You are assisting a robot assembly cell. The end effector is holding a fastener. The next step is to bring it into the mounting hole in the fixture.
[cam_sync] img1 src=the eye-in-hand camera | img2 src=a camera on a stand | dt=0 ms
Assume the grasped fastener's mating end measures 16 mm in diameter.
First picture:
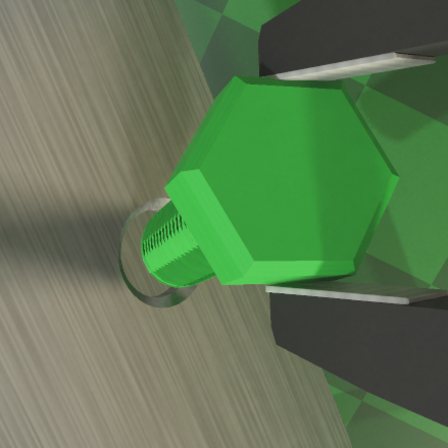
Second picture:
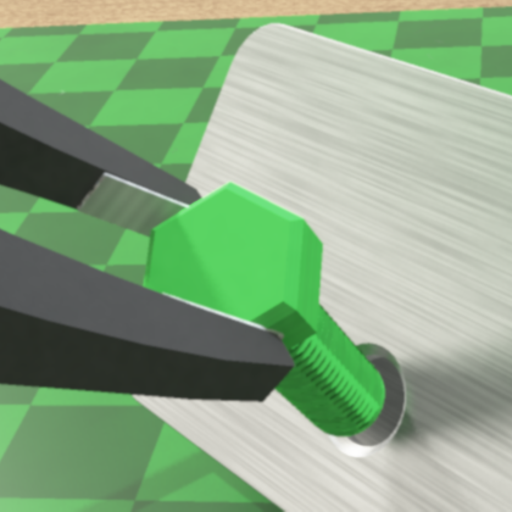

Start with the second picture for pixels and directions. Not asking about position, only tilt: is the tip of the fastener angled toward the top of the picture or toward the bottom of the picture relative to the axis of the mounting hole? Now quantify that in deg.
14 degrees down

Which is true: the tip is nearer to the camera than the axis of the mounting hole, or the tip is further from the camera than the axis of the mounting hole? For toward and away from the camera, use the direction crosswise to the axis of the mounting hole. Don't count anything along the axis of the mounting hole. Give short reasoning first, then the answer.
The second picture: tip at x=345, y=397, mounting hole at x=362, y=399
The first picture: tip at x=180, y=246, mounting hole at x=164, y=252
Let g be the gap along the axis, d the offset away from the second picture's camera, and s the offset downward in the second picture
s ≈ 0.3 mm
In the second picture it looks 3.2 mm out along the axis: 0.67 g + 0.74 d = 3.2
In the first picture it looks -0.9 mm across the axis (down is positive): 0.75 d - 0.66 s = -0.9
Solving: g = 5.8 mm, d = -0.9 mm
Answer: nearer

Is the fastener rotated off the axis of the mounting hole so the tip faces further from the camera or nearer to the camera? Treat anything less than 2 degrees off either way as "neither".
further

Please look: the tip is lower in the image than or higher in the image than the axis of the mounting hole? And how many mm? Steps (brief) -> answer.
Tip at x=345, y=397, mounting hole at x=362, y=399
Gap along the axis ≈ 5.8 mm
Pushed straight in, it lands at x=366, y=401
Its miss has a component of 1.4 px toward the bottom of the picture
Scale that way ≈ 5.34 px/mm
Offset = 1.4 / 5.34 = 0.3 mm
Answer: 0.3 mm lower
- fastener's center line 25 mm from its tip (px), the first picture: x=214, y=225
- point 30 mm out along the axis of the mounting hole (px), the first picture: x=270, y=247
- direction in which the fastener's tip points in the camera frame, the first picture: [-0.32, 0.24, 0.92]
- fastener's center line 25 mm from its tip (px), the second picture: x=303, y=353
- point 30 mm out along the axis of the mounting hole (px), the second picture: x=249, y=377
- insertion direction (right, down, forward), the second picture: [0.70, 0.26, 0.67]
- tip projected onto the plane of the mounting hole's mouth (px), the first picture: x=162, y=247

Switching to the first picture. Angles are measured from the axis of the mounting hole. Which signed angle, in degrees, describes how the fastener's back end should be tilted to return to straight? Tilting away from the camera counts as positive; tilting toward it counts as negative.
+25°
